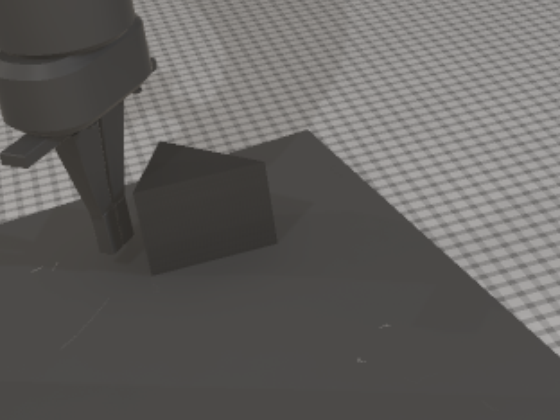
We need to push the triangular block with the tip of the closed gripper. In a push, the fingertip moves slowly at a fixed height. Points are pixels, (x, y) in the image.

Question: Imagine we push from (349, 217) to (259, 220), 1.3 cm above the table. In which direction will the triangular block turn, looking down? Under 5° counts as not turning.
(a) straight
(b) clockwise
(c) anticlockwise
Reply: a
